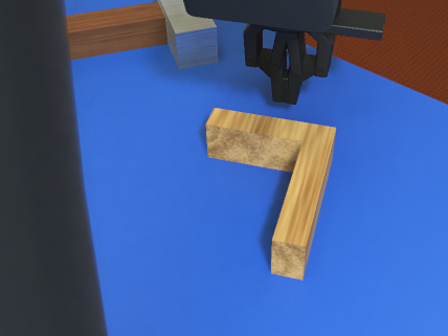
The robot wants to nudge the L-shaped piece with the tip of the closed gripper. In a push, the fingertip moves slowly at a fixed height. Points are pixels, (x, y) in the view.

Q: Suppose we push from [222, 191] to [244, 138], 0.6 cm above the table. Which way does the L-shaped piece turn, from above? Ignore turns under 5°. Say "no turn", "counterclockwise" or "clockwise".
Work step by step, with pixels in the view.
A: In the view, it goes mostly up.
The center of mass is at [285, 172]. Projected to the push's height, it's at [285, 181].
The push's line passes left of the center of mass.
Pushing up, left of the center of mass, turns it clockwise.
Answer: clockwise
